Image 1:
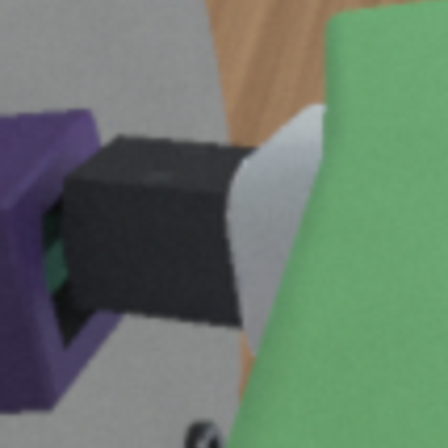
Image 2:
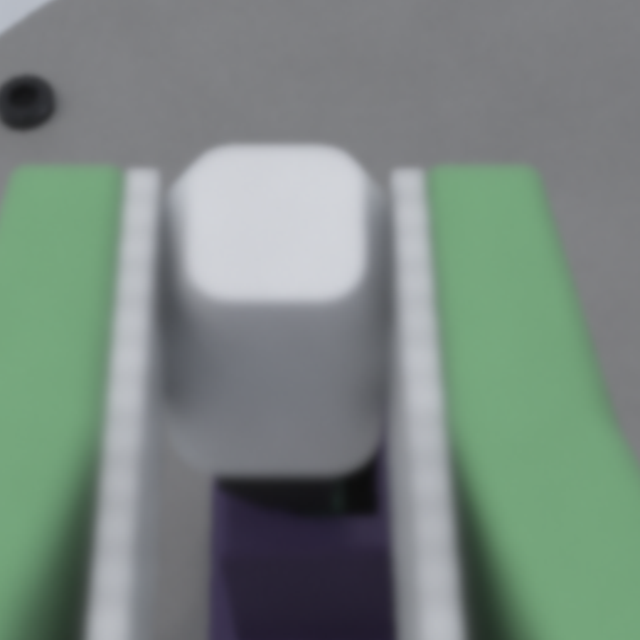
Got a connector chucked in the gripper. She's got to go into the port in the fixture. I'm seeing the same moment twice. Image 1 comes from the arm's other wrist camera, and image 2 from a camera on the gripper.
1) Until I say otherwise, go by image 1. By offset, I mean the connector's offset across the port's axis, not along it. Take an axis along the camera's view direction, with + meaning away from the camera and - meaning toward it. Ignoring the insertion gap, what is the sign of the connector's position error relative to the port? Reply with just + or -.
-

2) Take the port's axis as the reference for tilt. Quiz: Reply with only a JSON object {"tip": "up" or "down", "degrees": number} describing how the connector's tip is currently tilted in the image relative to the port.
{"tip": "up", "degrees": 8}

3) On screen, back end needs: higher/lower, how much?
Higher, 8°

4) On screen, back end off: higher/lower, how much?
Lower, 8°

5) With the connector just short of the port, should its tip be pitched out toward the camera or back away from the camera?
Out toward the camera

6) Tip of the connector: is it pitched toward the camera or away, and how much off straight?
Away, 7°

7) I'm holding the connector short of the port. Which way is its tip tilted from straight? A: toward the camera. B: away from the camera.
B

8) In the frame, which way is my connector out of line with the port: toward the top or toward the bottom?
top

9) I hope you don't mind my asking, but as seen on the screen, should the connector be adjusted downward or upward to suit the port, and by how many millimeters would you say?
Downward, 2 mm

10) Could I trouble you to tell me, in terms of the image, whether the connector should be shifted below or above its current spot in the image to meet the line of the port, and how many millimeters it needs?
Below, 2 mm
